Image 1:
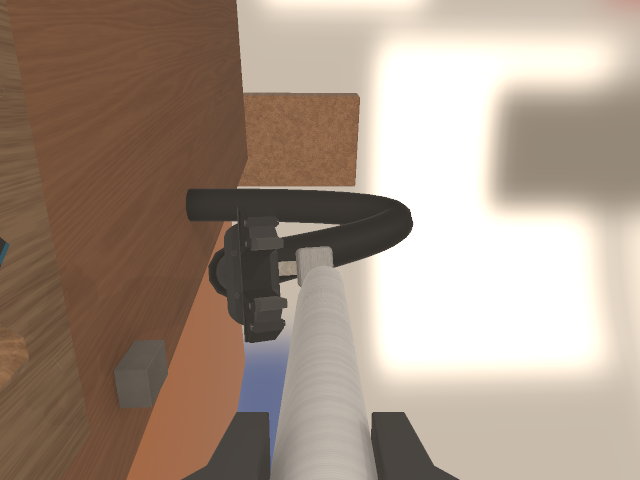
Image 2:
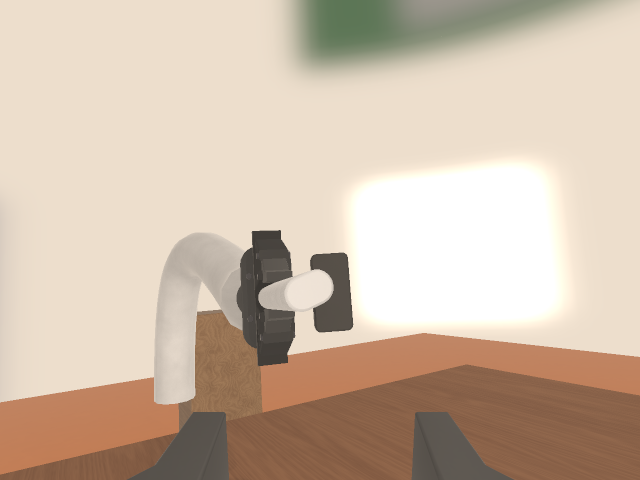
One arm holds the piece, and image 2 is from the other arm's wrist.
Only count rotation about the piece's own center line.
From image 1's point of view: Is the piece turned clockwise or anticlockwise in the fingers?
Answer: Clockwise

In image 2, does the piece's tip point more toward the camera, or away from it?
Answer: Toward

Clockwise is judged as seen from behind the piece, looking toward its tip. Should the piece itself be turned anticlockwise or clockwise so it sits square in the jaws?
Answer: Anticlockwise

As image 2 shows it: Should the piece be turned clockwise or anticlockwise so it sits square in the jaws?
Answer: Clockwise

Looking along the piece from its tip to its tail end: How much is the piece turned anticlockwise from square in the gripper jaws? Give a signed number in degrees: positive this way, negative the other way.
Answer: 21
